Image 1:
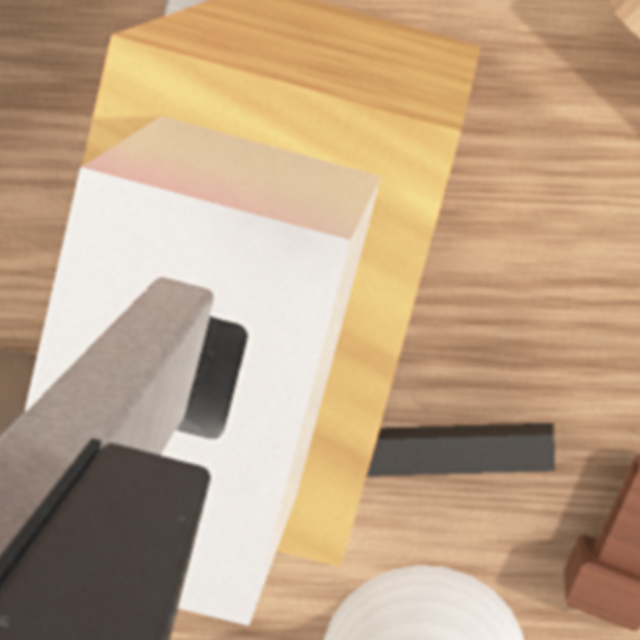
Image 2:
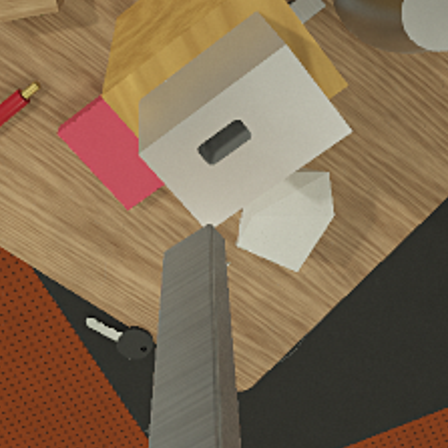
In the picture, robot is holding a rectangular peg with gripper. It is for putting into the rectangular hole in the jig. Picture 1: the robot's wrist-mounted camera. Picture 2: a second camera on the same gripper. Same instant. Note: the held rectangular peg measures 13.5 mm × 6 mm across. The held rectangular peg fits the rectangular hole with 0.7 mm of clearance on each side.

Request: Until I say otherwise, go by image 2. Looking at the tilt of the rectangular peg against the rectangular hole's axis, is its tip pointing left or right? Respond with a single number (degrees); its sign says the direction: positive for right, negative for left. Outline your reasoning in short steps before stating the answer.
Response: Tip at (193,247)
30 mm back along its center line: (193,346)
If it were straight, that would be at (207,344)
The difference has a component of 13.8 px left
At about 5.66 px/mm, that's 13.8 / 5.66 = 2.4 mm
Its tail end leans asin(2.4 / 30) = 5° that way, so its tip points right
=> 5
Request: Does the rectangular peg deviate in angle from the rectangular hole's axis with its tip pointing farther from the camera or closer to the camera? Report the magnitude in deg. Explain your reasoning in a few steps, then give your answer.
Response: If it were straight, the rectangular peg would be seen about 34° from end-on
It's seen about 35° from end-on
Its tail end leans 35 - 34 = 1° farther from the camera, so its tip points closer to the camera
=> closer, 1 deg
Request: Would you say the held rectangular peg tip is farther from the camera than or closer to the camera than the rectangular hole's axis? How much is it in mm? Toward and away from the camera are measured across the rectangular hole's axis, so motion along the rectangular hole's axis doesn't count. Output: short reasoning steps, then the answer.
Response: Image 2: tip at (193,247), rectangular hole at (224,142)
Image 1: tip at (168,350), rectangular hole at (206,377)
Let g be the gap along the axis, d the offset away from image 2's camera, and s the offset to the right in image 2
s ≈ -12.8 mm
In image 2 it looks 20.3 mm out along the axis: 0.42 g + 0.9 d + 0.08 s = 20.3
In image 1 it looks -4.4 mm across the axis (right is positive): -0.99 d - 0.15 s = -4.4
Solving: g = 37.1 mm, d = 6.4 mm
=> farther, 6.4 mm
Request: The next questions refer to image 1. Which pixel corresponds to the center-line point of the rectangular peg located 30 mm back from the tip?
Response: (105,433)
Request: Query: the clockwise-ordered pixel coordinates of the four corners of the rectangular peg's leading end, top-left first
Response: (154,274), (216,290), (181,424), (120,409)
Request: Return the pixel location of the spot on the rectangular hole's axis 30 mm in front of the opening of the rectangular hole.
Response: (150,464)
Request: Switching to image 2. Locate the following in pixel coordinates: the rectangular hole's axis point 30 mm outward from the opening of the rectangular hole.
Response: (240,196)
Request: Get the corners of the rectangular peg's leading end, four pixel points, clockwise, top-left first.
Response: (161,253), (210,222), (226,241), (178,271)
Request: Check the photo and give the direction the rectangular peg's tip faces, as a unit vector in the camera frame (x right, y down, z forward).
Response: [0.06, -0.33, 0.94]
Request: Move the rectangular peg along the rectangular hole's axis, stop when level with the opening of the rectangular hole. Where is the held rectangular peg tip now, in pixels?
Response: (183,172)
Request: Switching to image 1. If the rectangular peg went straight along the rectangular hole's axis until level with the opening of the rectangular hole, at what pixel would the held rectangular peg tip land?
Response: (233,263)
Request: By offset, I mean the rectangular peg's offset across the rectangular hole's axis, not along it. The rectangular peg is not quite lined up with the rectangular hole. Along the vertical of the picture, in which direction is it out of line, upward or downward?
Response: Upward
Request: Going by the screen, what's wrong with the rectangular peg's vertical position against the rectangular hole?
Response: It's high
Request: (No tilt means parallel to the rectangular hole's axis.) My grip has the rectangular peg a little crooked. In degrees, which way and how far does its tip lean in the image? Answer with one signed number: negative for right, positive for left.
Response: 3°
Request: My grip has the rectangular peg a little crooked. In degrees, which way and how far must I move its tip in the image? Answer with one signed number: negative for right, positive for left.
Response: -3°
